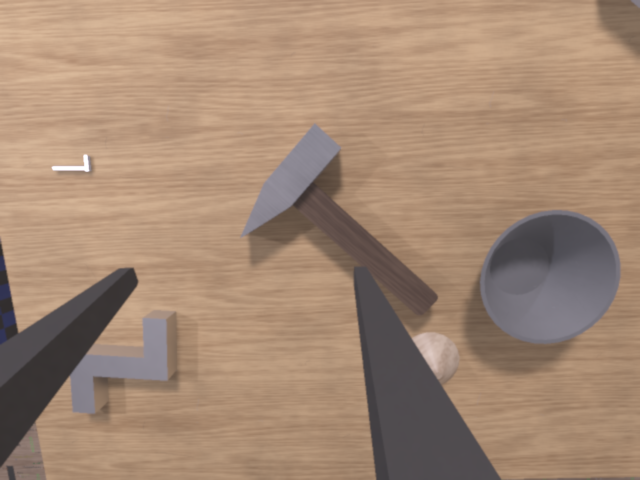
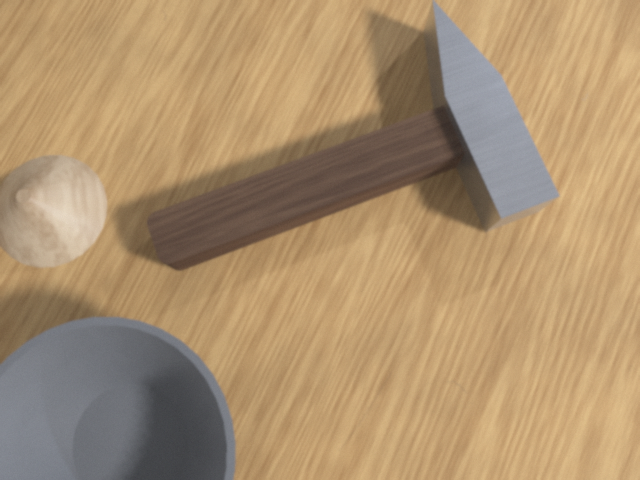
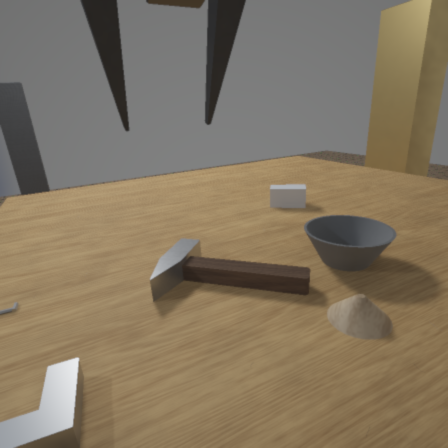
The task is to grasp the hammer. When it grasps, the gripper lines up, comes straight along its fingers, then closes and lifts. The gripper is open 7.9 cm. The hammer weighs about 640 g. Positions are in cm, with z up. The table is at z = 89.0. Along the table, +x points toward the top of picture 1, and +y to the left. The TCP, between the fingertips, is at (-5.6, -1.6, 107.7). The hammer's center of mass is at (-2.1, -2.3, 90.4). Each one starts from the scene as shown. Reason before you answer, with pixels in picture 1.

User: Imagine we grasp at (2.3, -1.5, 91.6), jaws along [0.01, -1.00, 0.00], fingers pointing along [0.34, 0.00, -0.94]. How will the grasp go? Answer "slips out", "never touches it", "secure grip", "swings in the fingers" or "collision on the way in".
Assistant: Open fingertips: (241, 130) and (337, 129)
Their height above the table: 2.6 cm
Way in: clear.
The fingers overlap it by 0.5 cm from their tips.
They meet a corner or a slope.
That's too steep for friction to hold.
Answer: slips out

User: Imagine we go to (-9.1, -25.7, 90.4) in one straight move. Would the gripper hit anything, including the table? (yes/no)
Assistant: Path of the gripper's tip: (244, 274) to (562, 264)
Height above the table: 18.7 cm to 1.4 cm
After 24.3 cm, a finger hits the bowl at (482, 268).
Answer: yes

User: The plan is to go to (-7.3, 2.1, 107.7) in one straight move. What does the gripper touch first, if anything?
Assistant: Path of the gripper's tip: (244, 274) to (147, 319)
Height above the table: 18.7 cm to 18.7 cm
Nothing is in the way.
Answer: Nothing
